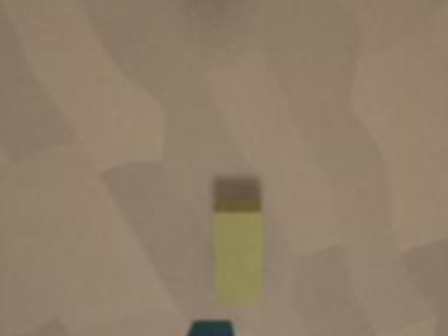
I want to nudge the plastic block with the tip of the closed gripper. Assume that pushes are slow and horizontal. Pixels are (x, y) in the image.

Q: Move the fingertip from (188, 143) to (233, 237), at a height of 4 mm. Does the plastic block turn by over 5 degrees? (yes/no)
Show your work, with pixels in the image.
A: In the image, it goes mostly down.
The center of mass is at (238, 251).
The push's line passes through the center of mass.
Pushing down, through the center of mass, slides it with almost no turn.
Answer: no
